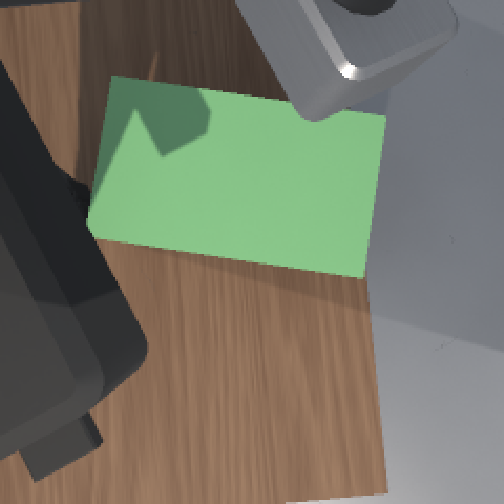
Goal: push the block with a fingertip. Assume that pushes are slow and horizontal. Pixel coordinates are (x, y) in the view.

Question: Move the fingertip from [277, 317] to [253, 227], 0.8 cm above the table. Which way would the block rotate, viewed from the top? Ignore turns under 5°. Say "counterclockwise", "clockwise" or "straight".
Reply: straight

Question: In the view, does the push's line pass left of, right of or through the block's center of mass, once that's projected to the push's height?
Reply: Through it

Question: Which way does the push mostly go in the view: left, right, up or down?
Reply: up
